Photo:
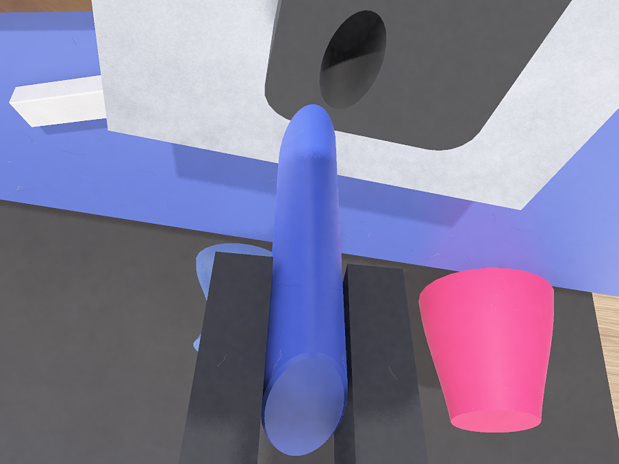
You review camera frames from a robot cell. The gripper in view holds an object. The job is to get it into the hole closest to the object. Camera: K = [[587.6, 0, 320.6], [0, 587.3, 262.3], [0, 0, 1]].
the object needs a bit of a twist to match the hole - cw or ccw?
cw
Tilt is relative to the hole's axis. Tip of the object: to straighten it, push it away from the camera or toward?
Toward
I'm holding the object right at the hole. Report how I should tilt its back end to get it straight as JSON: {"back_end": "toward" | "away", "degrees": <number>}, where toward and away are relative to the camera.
{"back_end": "away", "degrees": 16}
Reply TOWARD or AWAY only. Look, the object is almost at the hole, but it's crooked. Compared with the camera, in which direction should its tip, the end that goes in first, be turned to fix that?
TOWARD
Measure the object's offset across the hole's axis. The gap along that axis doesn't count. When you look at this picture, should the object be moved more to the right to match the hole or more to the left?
right
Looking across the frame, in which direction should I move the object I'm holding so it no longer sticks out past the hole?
To the right.
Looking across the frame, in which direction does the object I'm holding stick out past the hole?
To the left.
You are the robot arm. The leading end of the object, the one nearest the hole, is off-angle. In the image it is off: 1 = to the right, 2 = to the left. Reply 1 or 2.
2
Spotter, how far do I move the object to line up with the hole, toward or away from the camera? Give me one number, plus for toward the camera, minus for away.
+9.5 mm
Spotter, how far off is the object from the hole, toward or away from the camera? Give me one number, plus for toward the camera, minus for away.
-9.5 mm
